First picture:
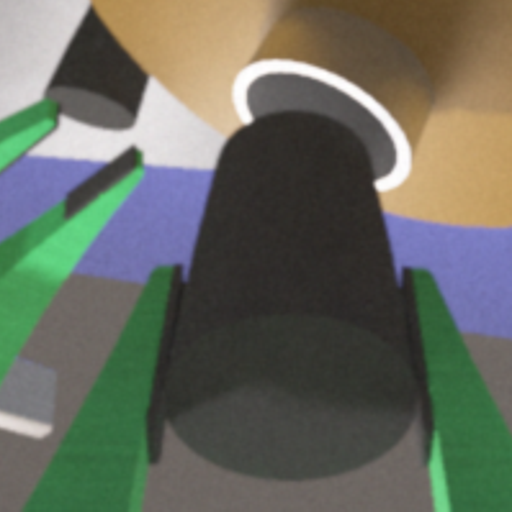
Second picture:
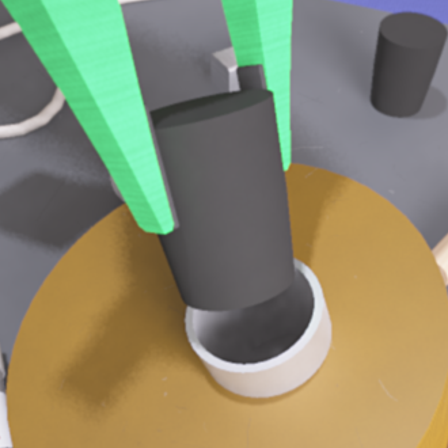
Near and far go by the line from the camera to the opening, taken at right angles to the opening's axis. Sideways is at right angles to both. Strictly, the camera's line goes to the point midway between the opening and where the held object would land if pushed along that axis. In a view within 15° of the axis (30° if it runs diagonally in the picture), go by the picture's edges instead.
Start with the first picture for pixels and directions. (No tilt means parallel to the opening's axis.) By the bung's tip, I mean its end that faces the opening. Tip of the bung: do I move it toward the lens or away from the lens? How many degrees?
Toward the lens, 23°
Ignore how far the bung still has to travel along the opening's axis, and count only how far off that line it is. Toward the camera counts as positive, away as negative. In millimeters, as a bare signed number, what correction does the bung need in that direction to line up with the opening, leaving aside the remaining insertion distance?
-1.1
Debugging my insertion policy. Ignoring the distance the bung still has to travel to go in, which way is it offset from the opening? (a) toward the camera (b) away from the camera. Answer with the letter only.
a
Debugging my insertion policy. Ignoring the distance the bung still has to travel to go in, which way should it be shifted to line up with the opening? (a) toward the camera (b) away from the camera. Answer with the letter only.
b
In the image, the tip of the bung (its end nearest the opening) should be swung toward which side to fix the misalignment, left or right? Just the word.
right
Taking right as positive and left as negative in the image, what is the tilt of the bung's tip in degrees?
-19°
